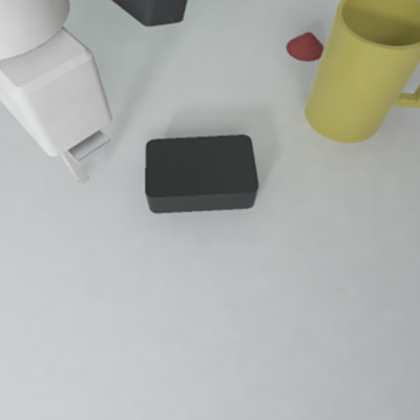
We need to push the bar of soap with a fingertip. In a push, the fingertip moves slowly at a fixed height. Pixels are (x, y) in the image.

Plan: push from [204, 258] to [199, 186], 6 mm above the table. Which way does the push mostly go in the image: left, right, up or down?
up

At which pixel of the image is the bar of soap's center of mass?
[200, 173]

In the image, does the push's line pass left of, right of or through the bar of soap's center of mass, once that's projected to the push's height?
Through it

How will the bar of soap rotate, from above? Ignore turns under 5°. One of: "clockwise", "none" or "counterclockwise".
none
